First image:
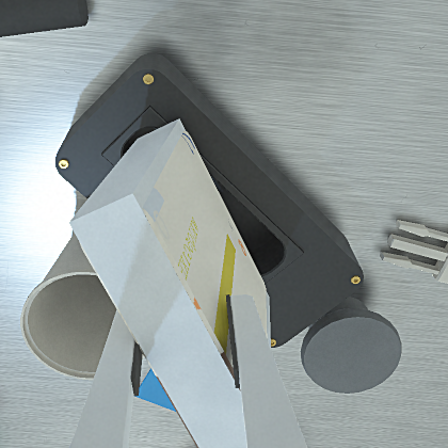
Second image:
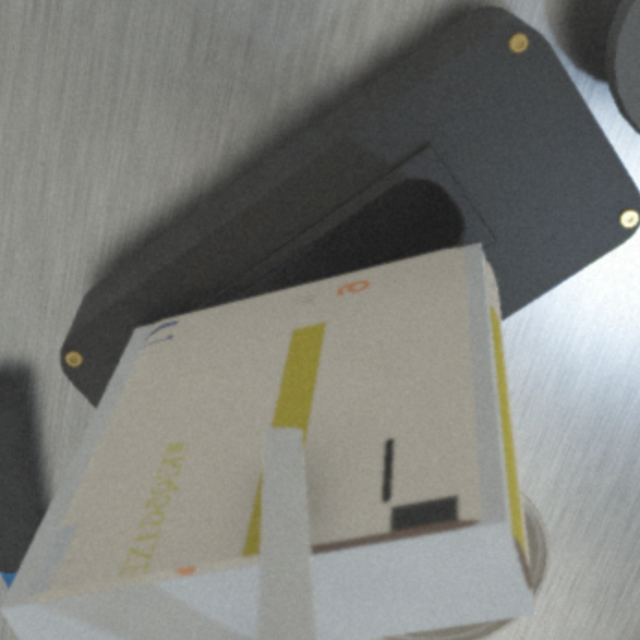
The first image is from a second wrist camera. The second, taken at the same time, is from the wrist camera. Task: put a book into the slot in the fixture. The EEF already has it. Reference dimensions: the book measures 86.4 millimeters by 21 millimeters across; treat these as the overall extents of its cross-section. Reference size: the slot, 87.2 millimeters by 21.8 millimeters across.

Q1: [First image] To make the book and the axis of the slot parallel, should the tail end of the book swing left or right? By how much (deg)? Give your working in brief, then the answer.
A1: Leading end at (206, 221)
50 mm back along its center line: (193, 275)
If it were straight, that would be at (210, 290)
The difference has a component of 15.9 px left
At about 2.97 px/mm, that's 15.9 / 2.97 = 5.4 mm
Its tail end leans asin(5.4 / 50) = 6° that way, so its leading end points right
Final answer: right, 6°

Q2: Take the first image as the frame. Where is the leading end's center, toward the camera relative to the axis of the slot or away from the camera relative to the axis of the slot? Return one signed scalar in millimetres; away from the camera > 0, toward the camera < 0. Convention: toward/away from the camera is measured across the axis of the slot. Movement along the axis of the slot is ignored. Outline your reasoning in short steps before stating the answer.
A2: The first image: leading end at (206, 221), slot at (206, 206)
The second image: leading end at (314, 321), slot at (301, 304)
Let g be the gap along the axis, d the offset away from the first image's camera, and s the offset to the right in the first image
s ≈ -0.7 mm
In the first image it looks 6.2 mm out along the axis: 0.45 g + 0.89 d = 6.2
In the second image it looks 2.9 mm across the axis (right is positive): 0.99 d + 0.12 s = 2.9
Solving: g = 7.8 mm, d = 3.0 mm
Final answer: 3.0

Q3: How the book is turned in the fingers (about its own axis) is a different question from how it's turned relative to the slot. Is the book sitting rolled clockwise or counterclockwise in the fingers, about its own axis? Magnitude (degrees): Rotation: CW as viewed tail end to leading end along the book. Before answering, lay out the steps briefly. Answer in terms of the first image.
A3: Across its leading end, its midline runs from (185, 229) to (226, 212)
Square in the fingers, that would run from (183, 222) to (228, 220)
So it's rolled about 21° counterclockwise
Final answer: counterclockwise, 21°

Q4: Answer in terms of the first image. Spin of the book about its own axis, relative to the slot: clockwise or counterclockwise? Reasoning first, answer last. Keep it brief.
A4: Across its leading end, its midline runs from (185, 229) to (226, 212)
Matched to the slot, that would run from (189, 235) to (222, 206)
So it's rolled about 18° clockwise
Final answer: clockwise

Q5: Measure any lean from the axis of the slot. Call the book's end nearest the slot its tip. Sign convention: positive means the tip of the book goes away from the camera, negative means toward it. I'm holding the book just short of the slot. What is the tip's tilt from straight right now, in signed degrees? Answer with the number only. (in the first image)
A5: 7

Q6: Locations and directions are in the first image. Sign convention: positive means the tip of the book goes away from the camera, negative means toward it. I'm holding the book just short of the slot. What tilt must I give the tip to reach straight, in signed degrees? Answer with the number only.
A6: -7

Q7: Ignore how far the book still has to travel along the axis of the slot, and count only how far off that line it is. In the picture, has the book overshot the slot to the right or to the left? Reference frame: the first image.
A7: It has overshot to the left.
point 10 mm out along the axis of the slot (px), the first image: (207, 217)
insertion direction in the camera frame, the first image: [0.00, -0.42, 0.91]
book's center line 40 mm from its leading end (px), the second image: (295, 420)
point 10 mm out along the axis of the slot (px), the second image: (302, 321)
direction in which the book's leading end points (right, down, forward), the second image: [0.13, -0.51, 0.85]
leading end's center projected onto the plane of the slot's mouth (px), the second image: (313, 307)
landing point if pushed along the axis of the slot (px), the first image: (205, 212)

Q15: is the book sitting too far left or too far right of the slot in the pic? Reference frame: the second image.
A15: too far right
